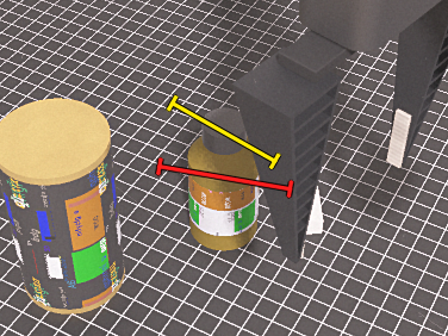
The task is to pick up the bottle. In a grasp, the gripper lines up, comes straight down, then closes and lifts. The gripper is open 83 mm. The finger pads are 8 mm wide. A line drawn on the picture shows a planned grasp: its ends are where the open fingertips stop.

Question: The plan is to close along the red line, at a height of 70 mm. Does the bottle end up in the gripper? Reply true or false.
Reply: false
